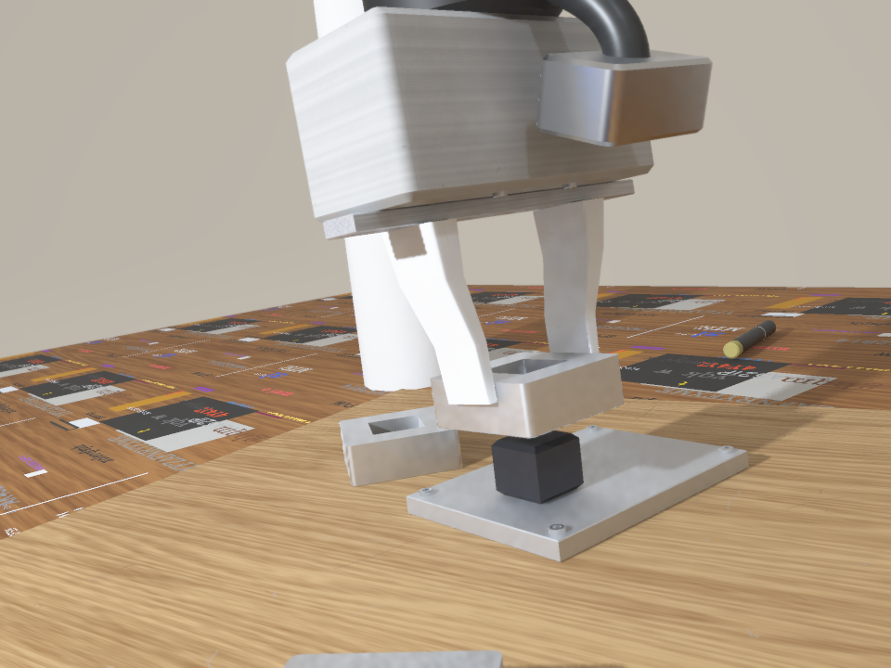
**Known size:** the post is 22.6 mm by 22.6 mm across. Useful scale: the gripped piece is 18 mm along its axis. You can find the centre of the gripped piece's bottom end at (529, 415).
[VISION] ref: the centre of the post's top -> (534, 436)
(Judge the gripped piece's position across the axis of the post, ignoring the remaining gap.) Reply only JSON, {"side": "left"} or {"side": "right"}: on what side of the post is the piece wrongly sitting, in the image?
{"side": "left"}
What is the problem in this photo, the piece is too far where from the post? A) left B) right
A
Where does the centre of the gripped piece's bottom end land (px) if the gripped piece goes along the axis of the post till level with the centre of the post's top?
(532, 437)
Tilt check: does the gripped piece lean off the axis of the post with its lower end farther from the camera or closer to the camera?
closer
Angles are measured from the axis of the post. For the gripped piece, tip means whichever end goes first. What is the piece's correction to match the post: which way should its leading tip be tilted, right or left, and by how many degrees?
Left, 2 degrees
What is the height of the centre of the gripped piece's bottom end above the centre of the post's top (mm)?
8 mm
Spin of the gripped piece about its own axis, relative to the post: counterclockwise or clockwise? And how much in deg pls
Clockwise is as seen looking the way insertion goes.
counterclockwise, 1 degree
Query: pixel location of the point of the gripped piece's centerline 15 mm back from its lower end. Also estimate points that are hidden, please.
(524, 374)
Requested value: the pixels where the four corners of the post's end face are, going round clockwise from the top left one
(498, 439), (534, 426), (570, 432), (534, 446)
